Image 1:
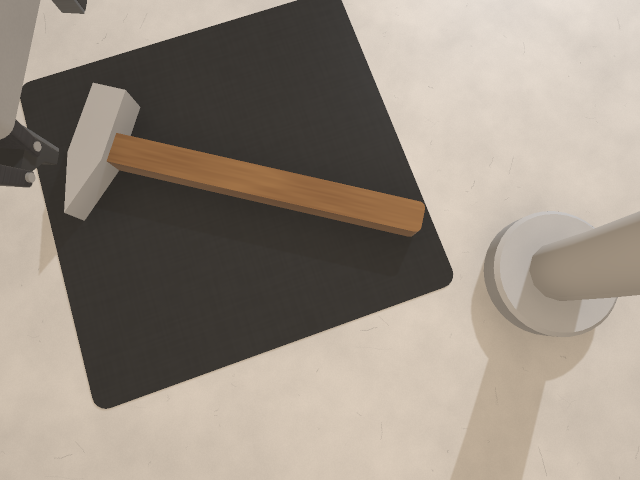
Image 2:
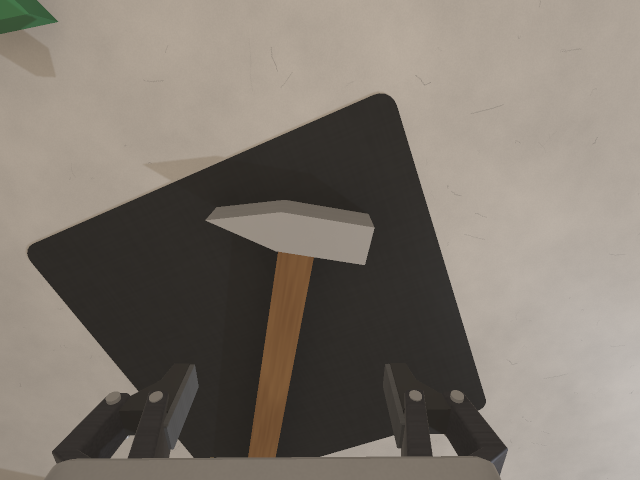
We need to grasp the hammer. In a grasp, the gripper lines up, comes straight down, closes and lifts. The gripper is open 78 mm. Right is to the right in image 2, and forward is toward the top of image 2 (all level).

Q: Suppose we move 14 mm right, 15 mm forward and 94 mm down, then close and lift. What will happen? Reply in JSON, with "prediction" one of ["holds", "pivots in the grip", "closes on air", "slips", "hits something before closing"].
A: {"prediction": "holds"}

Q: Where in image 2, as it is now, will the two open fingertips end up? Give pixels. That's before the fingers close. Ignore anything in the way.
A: (261, 248) and (380, 248)

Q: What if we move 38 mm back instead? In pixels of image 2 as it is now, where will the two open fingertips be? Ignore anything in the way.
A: (208, 438) and (377, 437)

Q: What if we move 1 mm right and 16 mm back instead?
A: (204, 403) and (383, 402)

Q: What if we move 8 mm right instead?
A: (216, 374) and (402, 374)

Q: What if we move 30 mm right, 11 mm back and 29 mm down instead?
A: (278, 348) and (430, 348)

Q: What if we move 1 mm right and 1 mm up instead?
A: (198, 377) and (386, 376)

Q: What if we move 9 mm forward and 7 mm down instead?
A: (199, 346) and (382, 346)

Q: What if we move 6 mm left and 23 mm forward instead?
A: (174, 330) and (373, 330)

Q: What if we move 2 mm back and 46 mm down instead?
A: (224, 313) and (368, 313)
